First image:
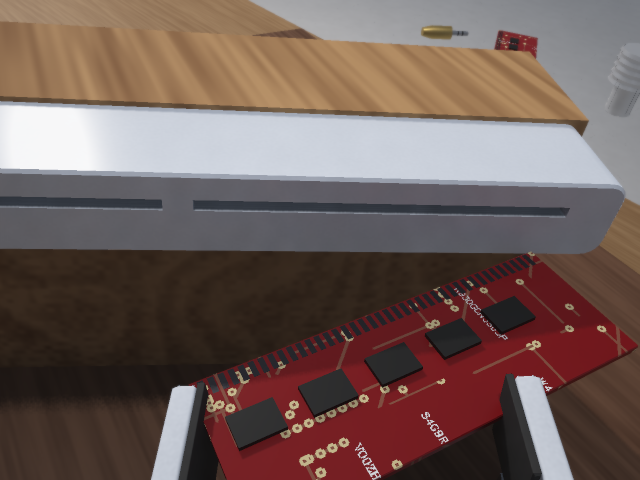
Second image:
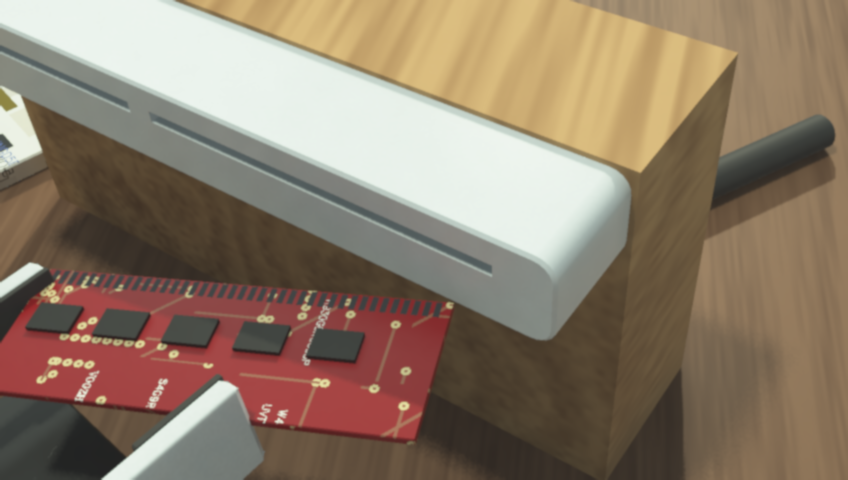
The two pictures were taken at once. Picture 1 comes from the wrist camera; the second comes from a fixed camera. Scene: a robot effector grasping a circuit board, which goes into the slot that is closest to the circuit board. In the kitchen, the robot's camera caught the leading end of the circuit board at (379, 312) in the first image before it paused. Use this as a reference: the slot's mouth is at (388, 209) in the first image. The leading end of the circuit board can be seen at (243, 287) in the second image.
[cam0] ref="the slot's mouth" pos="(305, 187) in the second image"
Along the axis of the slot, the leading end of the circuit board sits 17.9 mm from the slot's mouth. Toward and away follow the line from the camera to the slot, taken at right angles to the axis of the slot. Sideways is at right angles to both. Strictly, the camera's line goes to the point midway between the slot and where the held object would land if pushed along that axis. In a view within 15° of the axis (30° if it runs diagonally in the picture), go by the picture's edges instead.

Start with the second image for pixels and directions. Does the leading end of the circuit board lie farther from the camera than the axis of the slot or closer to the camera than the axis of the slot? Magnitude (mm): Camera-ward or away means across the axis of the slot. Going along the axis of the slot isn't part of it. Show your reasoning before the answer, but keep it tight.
The second image: leading end at (243, 287), slot at (305, 187)
The first image: leading end at (379, 312), slot at (388, 209)
Let g be the gap along the axis, d the offset away from the second image's camera, and s the offset downward in the second image
s ≈ 6.0 mm
In the second image it looks 21.6 mm out along the axis: 0.85 g + 0.53 d - 0.01 s = 21.6
In the first image it looks -7.7 mm across the axis (right is positive): -0.88 d + 0.48 s = -7.7
Solving: g = 18.0 mm, d = 12.0 mm
Answer: 12.0 mm farther

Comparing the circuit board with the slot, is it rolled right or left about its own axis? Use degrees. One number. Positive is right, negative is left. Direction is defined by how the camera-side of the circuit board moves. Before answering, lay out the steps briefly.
Across its leading end, its midline runs from (61, 271) to (443, 304)
Matched to the slot, that would run from (56, 261) to (445, 315)
So it's rolled about 4° left
Answer: -4

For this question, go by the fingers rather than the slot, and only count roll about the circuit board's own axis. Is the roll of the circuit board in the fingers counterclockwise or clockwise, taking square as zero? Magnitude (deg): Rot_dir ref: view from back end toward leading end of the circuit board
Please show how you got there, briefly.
Across its leading end, its midline runs from (61, 271) to (443, 304)
Square in the fingers, that would run from (68, 284) to (440, 290)
So it's rolled about 5° clockwise
Answer: 5° clockwise

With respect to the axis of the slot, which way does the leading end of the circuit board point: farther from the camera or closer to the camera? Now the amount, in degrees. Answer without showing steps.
15° farther
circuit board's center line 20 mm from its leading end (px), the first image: (435, 384)
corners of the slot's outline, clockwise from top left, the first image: (196, 200), (567, 207), (562, 217), (197, 210)
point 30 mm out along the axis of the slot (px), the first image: (418, 312)
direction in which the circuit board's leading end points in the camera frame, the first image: [-0.46, -0.60, 0.66]
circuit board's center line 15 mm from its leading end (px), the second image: (215, 345)
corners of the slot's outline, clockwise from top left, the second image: (151, 112), (487, 263), (488, 275), (154, 123)
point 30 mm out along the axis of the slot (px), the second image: (197, 284)
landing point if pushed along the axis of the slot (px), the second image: (303, 231)
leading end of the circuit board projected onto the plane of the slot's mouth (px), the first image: (366, 254)
